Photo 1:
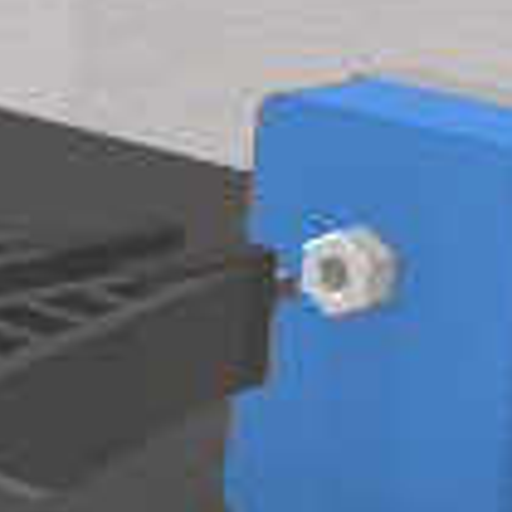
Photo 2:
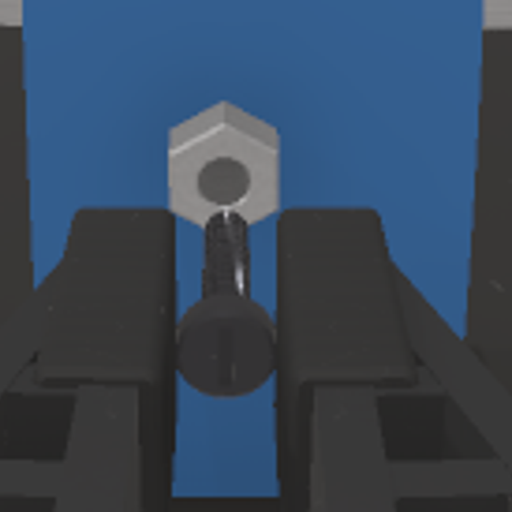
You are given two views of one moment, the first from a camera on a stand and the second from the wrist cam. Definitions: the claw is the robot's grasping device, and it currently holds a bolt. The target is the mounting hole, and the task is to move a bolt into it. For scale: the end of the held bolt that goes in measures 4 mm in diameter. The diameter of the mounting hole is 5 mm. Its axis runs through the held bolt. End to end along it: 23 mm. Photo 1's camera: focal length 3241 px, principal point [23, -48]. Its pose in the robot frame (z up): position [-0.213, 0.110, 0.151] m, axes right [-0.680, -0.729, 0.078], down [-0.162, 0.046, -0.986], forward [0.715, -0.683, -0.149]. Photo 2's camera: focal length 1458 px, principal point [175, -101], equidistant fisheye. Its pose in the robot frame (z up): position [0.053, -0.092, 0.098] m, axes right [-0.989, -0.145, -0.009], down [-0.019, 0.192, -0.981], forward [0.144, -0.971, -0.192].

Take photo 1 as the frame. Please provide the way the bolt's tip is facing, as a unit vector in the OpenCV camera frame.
[0.65, -0.07, 0.76]
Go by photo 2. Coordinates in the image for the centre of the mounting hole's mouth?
[223, 183]
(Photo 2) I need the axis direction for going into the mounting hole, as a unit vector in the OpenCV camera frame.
[0.03, -0.19, 0.98]
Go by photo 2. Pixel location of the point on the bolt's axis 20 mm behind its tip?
[226, 336]
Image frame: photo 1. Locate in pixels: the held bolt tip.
[285, 286]
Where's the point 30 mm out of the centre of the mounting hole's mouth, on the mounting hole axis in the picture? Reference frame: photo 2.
[223, 329]
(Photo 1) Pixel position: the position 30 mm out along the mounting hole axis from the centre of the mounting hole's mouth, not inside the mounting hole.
[199, 307]
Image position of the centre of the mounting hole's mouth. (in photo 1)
[332, 274]
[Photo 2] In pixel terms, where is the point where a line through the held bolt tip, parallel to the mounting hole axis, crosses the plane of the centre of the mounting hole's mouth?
[226, 181]
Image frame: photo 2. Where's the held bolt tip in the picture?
[226, 229]
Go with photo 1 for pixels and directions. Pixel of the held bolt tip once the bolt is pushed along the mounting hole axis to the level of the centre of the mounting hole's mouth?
[333, 274]
